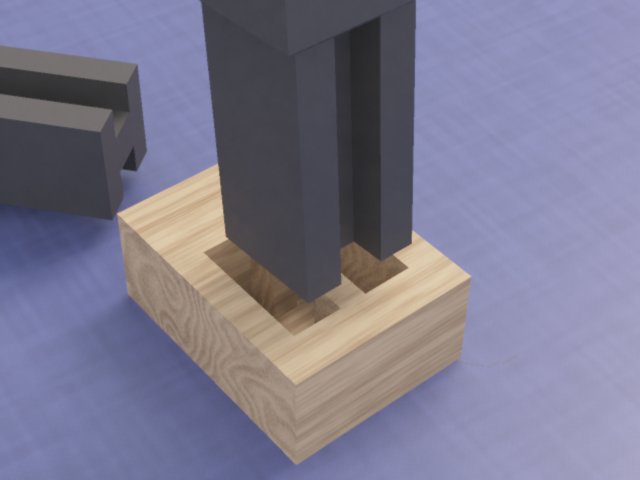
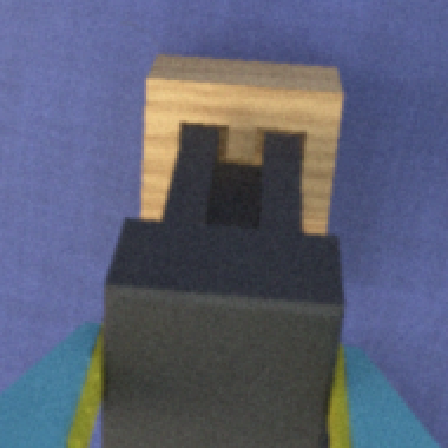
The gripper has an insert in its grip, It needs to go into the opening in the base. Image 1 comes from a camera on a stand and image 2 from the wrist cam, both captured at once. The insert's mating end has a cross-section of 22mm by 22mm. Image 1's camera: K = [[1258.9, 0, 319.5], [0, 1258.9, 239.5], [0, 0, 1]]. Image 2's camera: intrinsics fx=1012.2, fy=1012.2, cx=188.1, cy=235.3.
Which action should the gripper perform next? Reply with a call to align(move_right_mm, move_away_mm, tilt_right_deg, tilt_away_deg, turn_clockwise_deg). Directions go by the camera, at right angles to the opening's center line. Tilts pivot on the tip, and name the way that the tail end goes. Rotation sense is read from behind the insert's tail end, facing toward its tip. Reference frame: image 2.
align(0.1, 3.2, 1, -4, 0)
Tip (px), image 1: (318, 240)
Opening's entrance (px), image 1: (305, 260)
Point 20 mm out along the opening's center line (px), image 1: (305, 170)
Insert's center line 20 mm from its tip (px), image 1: (313, 141)
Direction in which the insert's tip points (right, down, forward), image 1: [0.03, 0.77, 0.64]
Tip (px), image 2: (237, 183)
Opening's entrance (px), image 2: (237, 186)
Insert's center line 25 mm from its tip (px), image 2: (231, 243)
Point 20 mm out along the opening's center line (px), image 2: (234, 224)
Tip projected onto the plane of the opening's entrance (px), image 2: (238, 171)
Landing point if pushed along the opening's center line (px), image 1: (317, 269)
